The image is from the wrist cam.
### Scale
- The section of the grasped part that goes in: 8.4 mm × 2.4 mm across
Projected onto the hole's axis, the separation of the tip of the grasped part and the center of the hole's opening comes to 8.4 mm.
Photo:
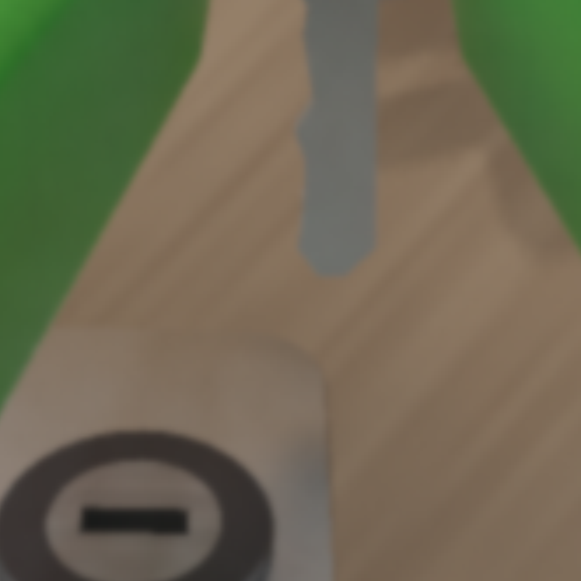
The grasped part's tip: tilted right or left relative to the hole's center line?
Right
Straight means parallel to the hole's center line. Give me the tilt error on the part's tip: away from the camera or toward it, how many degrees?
Toward the camera, 2°
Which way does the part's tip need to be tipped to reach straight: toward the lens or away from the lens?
Away from the lens, by 2°.
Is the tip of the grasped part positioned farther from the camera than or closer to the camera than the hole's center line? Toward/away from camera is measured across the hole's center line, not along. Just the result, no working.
Farther
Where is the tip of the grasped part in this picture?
(331, 269)
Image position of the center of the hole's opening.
(134, 521)
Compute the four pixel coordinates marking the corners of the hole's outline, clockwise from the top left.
(81, 506), (189, 509), (188, 535), (77, 533)
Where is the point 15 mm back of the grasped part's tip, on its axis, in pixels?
(330, 129)
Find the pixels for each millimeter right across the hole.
12.1
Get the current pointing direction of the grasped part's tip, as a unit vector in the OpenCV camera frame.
[0.00, 0.94, 0.35]
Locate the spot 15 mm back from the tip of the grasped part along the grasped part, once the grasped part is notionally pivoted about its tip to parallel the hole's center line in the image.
(341, 132)
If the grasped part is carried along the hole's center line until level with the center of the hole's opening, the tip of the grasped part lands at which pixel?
(326, 342)
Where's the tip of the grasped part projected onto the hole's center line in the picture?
(136, 439)
